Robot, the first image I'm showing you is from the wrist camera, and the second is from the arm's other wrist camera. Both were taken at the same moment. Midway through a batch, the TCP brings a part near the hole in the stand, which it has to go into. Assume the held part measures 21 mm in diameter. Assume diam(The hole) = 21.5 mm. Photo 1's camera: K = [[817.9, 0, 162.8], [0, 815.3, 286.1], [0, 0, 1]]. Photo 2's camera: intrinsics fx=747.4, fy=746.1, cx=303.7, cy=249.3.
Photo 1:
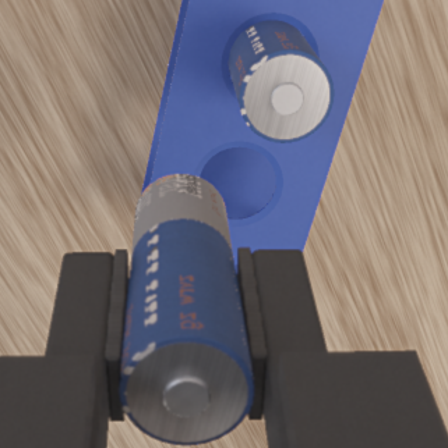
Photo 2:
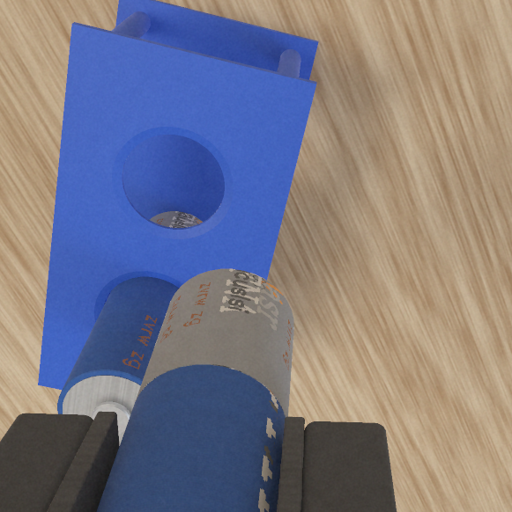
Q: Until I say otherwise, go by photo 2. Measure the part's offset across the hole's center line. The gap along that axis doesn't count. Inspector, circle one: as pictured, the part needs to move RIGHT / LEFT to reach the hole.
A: Left
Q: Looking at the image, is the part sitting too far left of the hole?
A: No
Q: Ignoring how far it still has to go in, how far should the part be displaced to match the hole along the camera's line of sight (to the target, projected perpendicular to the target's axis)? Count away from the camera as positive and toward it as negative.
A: -2 mm
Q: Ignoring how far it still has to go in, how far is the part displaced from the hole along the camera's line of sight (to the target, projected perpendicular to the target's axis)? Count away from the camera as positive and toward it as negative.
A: +2 mm
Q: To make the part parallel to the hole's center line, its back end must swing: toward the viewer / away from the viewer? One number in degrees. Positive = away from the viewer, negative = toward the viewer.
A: 0
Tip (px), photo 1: (180, 216)
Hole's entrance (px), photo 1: (237, 185)
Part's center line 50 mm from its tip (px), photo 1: (184, 327)
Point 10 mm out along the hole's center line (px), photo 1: (240, 198)
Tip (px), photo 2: (230, 322)
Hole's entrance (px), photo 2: (172, 185)
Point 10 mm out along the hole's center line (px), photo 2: (163, 204)
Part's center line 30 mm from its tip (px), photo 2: (204, 450)
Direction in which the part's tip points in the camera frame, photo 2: [0.03, -0.46, 0.89]
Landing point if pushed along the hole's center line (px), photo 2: (251, 220)
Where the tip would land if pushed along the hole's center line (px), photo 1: (178, 159)
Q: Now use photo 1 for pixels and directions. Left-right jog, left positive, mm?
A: -15 mm
